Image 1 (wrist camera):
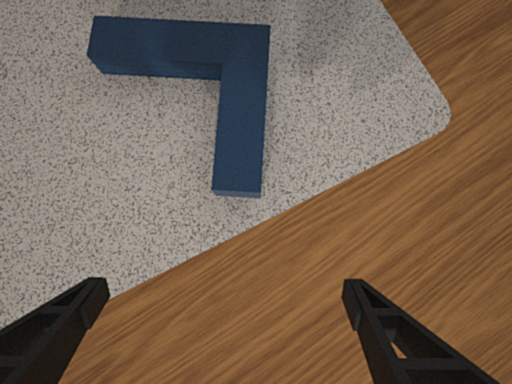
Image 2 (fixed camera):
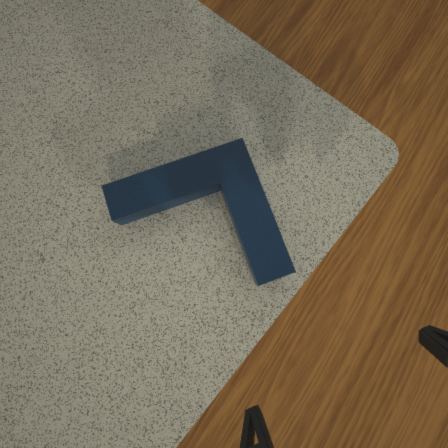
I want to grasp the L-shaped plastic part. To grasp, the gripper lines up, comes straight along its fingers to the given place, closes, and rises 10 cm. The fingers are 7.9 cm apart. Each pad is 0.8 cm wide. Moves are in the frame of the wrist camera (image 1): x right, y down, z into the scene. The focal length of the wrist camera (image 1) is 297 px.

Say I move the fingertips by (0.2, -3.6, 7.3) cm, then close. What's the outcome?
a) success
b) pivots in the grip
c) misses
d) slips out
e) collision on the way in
a

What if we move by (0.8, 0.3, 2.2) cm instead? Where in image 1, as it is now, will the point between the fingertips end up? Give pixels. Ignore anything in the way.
(251, 277)

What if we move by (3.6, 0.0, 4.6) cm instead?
(307, 257)
